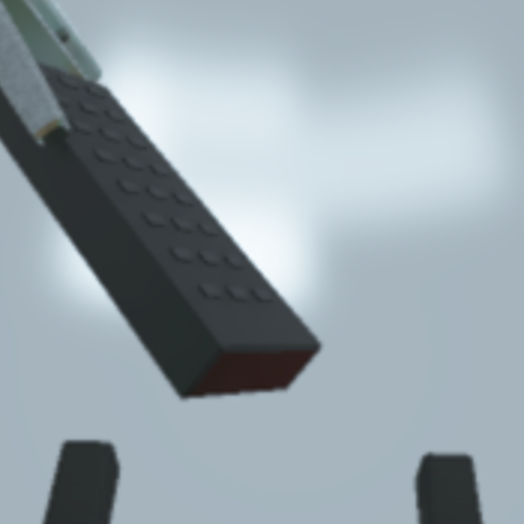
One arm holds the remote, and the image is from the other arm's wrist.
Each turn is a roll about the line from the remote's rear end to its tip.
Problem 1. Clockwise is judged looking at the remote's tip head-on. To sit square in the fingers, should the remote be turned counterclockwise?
No

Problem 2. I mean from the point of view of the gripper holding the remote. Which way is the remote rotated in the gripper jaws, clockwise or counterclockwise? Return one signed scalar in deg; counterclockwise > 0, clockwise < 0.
-28

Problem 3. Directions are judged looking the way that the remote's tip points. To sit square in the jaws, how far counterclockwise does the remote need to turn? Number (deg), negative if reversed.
28

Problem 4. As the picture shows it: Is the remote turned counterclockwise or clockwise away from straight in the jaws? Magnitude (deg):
28° counterclockwise
